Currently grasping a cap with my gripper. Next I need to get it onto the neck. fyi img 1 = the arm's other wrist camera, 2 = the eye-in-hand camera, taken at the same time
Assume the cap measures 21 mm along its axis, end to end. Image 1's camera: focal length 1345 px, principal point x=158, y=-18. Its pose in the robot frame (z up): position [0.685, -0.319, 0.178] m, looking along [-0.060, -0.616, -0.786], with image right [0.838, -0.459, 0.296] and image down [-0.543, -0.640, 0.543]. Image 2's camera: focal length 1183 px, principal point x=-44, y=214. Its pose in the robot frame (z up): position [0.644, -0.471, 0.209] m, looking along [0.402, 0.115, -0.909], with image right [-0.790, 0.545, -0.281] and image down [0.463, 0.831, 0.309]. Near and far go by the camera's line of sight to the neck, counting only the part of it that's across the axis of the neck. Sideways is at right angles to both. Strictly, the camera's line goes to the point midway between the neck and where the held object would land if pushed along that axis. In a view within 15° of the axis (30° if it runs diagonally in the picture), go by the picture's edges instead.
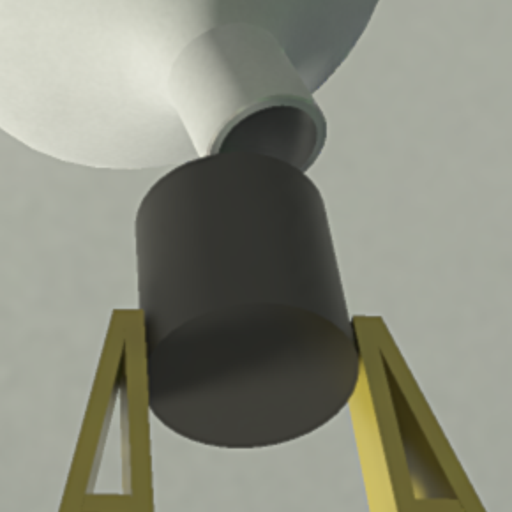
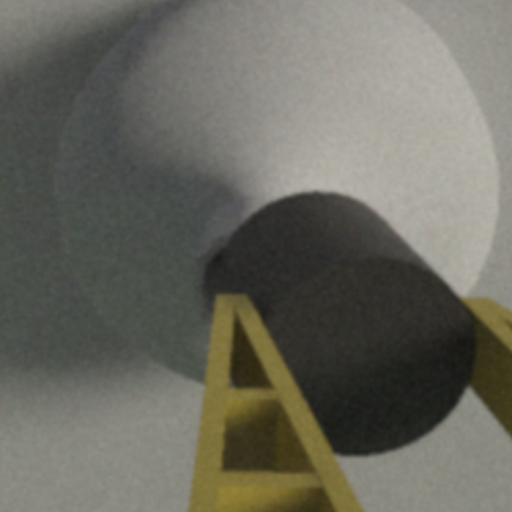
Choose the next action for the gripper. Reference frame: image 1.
Tilt the cap's tail end 13° right and 6° away from the camera, pivoting on its leading end. Move the cap 7 mm right and 1 mm toward the camera. Then slide it straight on.
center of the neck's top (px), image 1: x=267, y=147
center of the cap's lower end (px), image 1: x=230, y=222
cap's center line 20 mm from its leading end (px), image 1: x=250, y=370
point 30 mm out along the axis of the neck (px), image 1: x=383, y=353
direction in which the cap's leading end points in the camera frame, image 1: [-0.05, -0.55, 0.83]
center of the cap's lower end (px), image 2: x=309, y=278
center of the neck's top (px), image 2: x=252, y=287
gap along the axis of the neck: 6 mm
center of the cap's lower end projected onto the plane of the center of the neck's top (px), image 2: x=309, y=258
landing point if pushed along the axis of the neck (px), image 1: x=211, y=183
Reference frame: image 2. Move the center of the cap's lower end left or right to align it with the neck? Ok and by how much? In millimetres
left, 6 mm
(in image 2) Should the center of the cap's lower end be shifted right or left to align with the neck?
left
